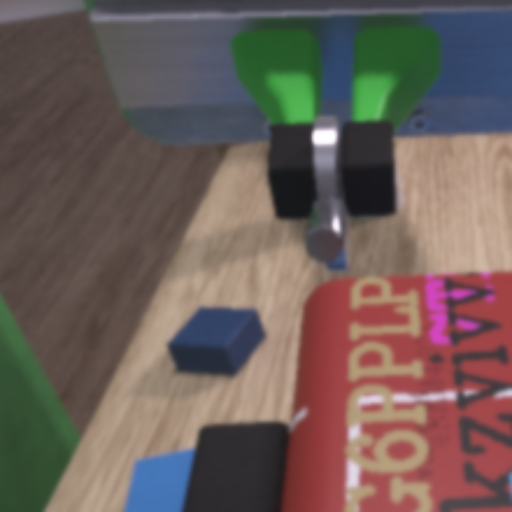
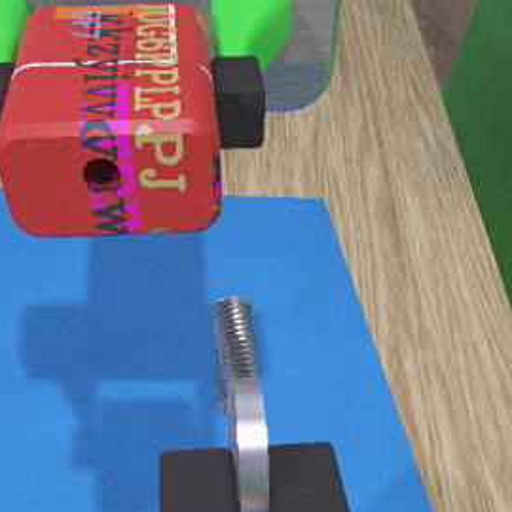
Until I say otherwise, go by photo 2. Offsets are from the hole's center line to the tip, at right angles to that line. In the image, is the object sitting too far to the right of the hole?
Yes
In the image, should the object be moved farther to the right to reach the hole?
No
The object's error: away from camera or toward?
Away from the camera.
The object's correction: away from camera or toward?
Toward the camera.
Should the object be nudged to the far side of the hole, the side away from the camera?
No
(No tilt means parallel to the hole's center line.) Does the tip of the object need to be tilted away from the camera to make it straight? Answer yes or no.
yes
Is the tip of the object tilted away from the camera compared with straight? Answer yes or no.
no
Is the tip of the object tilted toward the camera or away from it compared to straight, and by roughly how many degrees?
Toward the camera, 12.4°
